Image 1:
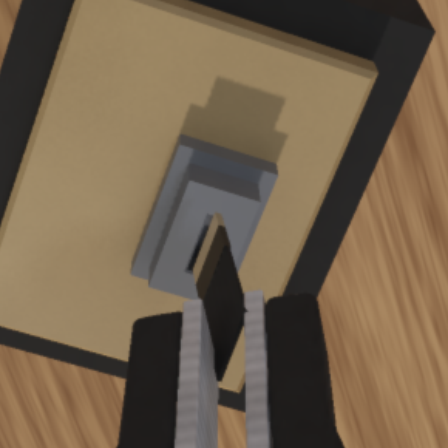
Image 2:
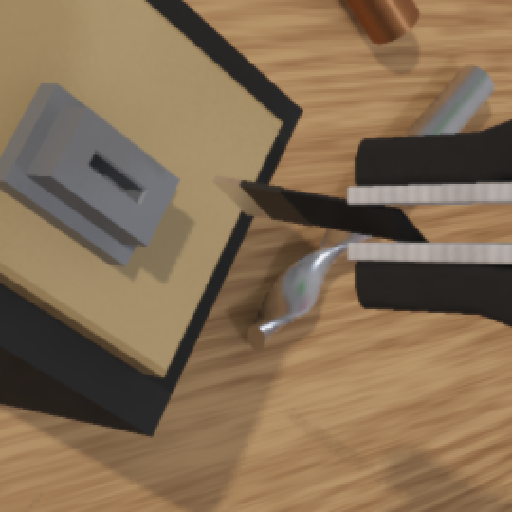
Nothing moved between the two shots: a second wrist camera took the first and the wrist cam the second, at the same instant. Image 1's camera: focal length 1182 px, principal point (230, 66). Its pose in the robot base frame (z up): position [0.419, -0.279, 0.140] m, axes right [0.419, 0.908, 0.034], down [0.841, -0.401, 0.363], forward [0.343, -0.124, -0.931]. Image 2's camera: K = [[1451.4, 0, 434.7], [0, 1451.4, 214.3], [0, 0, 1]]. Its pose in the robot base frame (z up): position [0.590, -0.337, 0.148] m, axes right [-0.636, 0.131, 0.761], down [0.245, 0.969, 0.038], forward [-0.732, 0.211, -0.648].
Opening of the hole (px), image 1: (203, 245)
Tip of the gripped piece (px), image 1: (207, 242)
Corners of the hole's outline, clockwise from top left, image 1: (208, 215), (221, 219), (199, 274), (186, 270)
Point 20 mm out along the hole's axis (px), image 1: (205, 336)
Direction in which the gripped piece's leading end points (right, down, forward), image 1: [-0.11, -0.23, 0.97]
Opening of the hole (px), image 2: (118, 178)
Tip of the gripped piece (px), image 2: (231, 195)
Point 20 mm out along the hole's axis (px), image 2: (232, 182)
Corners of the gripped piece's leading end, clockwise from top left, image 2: (215, 175), (249, 209), (246, 214), (212, 181)
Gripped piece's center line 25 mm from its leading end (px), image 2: (406, 226)
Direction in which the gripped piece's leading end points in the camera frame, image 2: [-0.82, -0.14, 0.55]
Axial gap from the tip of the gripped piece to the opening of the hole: 11.9 mm
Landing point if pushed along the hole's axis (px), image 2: (165, 192)
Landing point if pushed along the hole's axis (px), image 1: (205, 194)
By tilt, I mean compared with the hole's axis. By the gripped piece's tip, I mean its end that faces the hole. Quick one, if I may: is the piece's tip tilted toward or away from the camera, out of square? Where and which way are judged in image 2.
Toward
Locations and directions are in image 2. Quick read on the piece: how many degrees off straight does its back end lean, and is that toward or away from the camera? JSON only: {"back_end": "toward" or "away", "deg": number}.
{"back_end": "away", "deg": 7}
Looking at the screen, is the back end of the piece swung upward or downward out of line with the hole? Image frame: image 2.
downward
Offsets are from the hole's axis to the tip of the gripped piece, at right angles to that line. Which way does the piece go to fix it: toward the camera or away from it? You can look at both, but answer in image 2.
Toward the camera, 7.1 mm.
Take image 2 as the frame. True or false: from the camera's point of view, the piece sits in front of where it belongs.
False
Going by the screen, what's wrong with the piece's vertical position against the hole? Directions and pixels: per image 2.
It's low
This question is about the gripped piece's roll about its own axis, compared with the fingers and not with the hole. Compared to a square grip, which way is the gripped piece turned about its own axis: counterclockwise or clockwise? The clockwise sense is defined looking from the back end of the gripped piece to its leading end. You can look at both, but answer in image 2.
Clockwise
